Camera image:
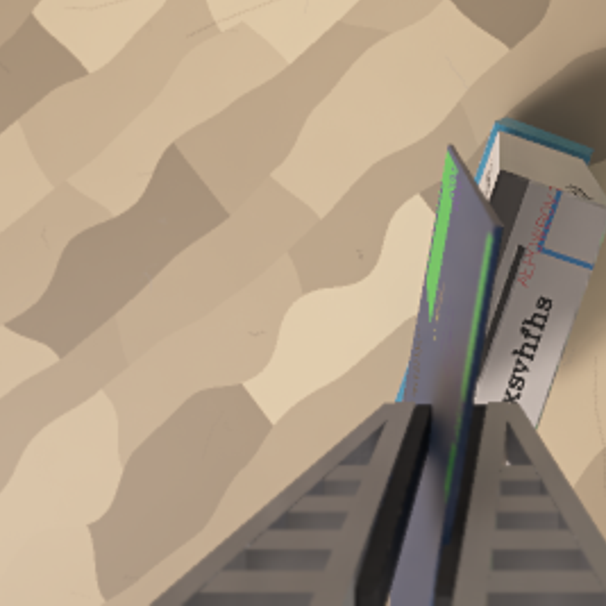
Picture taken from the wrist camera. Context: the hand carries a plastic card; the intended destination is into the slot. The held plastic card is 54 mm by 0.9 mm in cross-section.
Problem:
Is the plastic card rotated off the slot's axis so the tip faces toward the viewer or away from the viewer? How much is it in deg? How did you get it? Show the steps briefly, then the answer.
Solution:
If it were straight, the plastic card would be seen about 18° from end-on
It's seen about 14° from end-on
Its tail end leans 18 - 14 = 4° toward the viewer, so its tip points away from the viewer
Answer: away, 4 degrees
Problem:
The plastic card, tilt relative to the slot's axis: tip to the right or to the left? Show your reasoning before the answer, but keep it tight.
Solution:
Tip at (424, 291)
50 mm back along its center line: (432, 391)
If it were straight, that would be at (391, 415)
The difference has a component of 36.9 px to the right
At about 8.0 px/mm, that's 36.9 / 8.0 = 4.6 mm
Its tail end leans asin(4.6 / 50) = 5° that way, so its tip points to the left
Answer: left
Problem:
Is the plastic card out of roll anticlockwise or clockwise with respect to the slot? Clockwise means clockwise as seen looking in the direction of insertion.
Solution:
anticlockwise
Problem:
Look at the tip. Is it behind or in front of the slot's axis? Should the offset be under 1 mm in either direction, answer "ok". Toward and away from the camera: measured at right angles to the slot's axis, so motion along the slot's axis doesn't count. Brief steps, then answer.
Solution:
Tip at (424, 291), slot at (473, 386)
Gap along the axis ≈ 2.8 mm
Pushed straight in, it lands at (425, 286)
Its miss has a component of 93.5 px toward the viewer
Scale that way ≈ 5.45 px/mm
Offset = 93.5 / 5.45 = 17.2 mm
Answer: in front
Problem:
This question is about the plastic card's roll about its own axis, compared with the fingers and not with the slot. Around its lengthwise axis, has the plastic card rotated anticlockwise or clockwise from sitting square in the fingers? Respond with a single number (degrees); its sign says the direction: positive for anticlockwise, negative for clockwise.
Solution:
-10
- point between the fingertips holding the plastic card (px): (451, 420)
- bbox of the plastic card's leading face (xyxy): [395, 151, 451, 436]
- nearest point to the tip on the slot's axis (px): (472, 392)
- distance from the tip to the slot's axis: 20.7 mm
